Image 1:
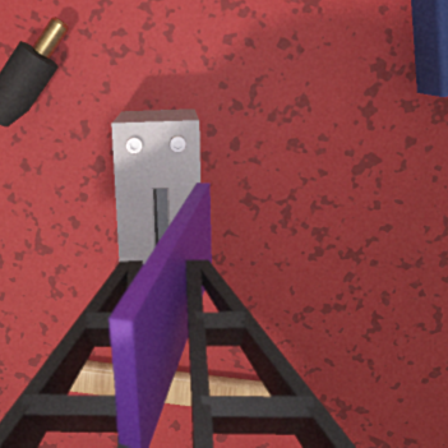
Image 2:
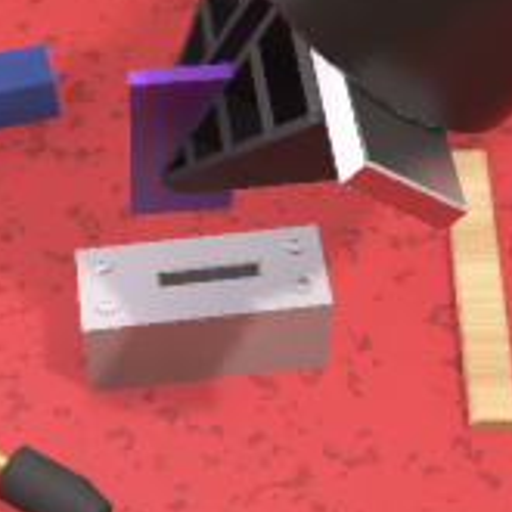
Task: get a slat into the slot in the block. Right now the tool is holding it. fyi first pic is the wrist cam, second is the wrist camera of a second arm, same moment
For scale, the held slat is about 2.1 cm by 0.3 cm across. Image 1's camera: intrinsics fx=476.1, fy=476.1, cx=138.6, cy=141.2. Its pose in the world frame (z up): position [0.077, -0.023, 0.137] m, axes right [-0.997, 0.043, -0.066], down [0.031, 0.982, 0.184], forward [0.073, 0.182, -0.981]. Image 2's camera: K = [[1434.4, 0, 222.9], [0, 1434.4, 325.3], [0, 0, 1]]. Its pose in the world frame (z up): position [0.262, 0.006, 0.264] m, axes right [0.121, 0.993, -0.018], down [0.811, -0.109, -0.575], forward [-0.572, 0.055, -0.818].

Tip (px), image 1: (204, 227)
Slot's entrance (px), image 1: (161, 230)
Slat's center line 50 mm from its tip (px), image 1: (132, 380)
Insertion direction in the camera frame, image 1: [0.07, -0.18, 0.98]
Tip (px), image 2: (179, 205)
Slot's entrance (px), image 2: (210, 273)
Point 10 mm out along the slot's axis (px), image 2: (209, 243)
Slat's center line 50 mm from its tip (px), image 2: (188, 81)
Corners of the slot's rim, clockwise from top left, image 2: (158, 272), (259, 261), (262, 274), (160, 285)
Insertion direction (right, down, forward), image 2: [0.02, 0.57, 0.82]
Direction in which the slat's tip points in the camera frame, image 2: [-0.06, 0.36, 0.93]
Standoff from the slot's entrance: 10.9 mm
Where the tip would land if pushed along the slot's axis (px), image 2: (181, 238)
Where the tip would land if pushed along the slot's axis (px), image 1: (201, 211)

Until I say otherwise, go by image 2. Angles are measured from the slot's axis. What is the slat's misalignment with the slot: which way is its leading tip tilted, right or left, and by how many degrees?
Left, 4 degrees

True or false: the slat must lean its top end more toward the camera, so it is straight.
False

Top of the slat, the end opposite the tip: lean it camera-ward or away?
Away

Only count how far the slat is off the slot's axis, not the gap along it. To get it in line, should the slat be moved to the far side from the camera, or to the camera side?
To the camera side, 9.7 mm.

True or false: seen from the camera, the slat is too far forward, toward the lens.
False

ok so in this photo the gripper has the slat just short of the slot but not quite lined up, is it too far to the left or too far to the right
too far to the left

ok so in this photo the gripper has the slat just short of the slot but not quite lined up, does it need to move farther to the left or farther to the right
farther to the right

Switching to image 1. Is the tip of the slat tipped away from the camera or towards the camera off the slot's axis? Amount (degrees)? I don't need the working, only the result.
Towards, 2 degrees

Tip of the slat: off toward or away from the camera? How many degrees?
Toward, 2°
